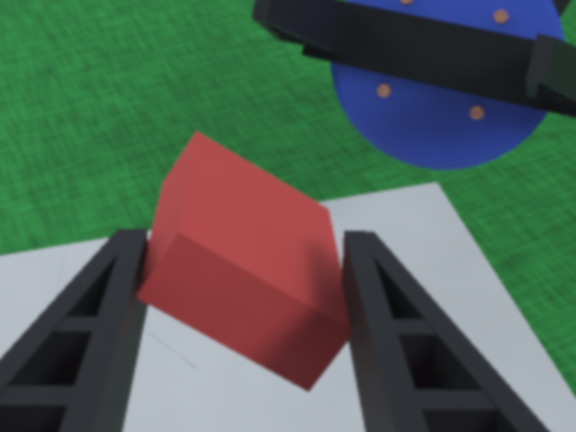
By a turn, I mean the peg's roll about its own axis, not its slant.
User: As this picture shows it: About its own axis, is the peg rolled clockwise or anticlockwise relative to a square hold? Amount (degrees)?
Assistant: 32 degrees clockwise
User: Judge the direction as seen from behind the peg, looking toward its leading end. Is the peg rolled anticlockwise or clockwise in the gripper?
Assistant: Clockwise
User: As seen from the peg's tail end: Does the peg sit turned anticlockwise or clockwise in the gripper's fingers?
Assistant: Clockwise
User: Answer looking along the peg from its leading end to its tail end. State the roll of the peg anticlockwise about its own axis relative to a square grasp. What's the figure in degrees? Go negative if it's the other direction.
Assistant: 32
